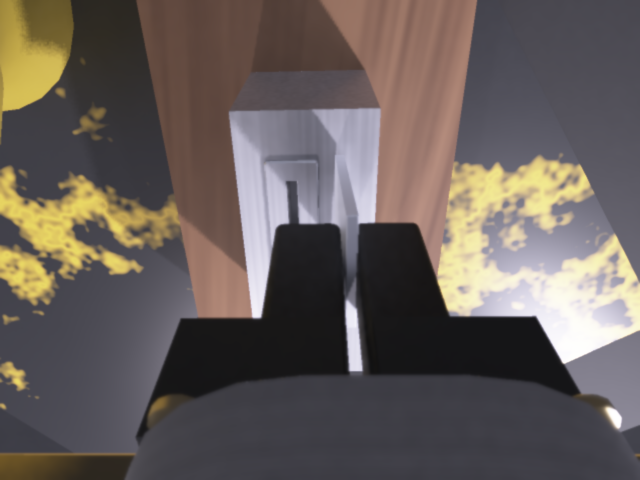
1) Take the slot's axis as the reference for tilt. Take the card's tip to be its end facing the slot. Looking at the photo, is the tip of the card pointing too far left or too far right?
It's pointing too far left.

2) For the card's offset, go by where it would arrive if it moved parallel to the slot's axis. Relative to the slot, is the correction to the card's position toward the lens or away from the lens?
Away from the lens

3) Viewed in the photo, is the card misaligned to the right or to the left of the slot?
Right

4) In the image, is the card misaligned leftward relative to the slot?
No

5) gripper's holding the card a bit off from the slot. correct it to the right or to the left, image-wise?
to the left

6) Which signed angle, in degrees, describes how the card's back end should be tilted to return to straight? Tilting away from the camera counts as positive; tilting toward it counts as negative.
+3°
